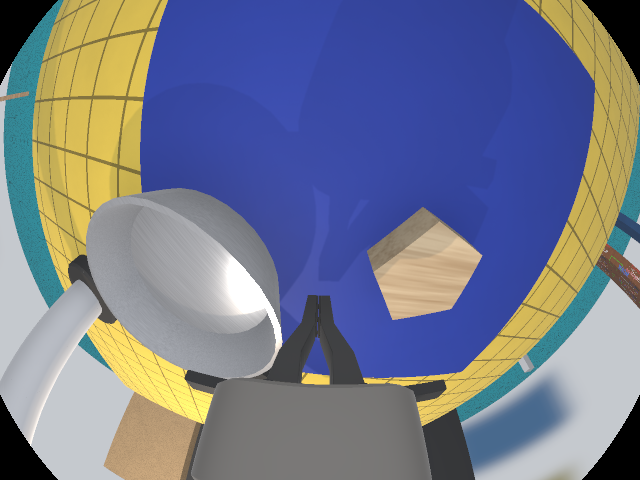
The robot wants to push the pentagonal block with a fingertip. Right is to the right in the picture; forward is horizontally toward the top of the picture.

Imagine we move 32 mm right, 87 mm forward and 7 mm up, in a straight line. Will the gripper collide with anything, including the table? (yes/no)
no
